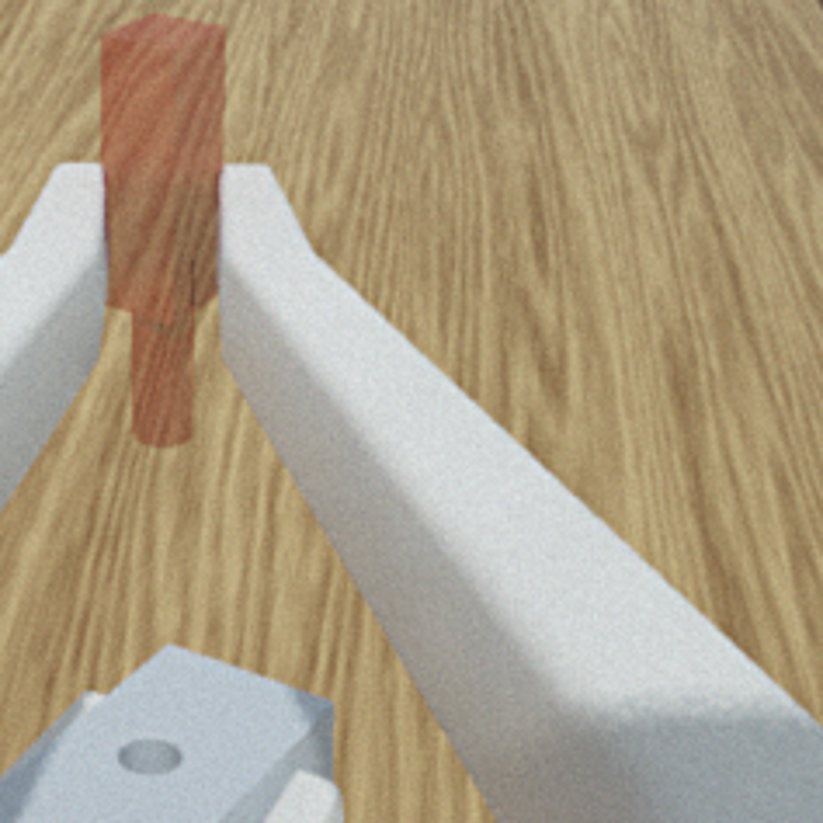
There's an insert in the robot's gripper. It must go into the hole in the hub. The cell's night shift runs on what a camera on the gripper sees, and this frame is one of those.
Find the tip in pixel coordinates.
(162, 432)
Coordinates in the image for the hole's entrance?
(149, 754)
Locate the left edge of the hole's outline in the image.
(117, 753)
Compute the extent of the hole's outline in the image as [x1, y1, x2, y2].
[117, 735, 181, 773]
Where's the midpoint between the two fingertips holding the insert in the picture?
(162, 221)
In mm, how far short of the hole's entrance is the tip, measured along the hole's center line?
26.1 mm
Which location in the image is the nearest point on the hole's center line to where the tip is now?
(149, 447)
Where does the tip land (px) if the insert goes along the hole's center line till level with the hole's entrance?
(162, 733)
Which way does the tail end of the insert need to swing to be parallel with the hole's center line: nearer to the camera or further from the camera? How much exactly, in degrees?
6.8° further
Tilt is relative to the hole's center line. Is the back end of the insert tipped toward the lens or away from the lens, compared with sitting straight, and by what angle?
Toward the lens, 6.8°
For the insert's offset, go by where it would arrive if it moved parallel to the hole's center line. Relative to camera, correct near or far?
Near
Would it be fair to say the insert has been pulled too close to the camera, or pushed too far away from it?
pushed
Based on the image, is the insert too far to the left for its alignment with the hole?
No
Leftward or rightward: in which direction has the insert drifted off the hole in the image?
Rightward
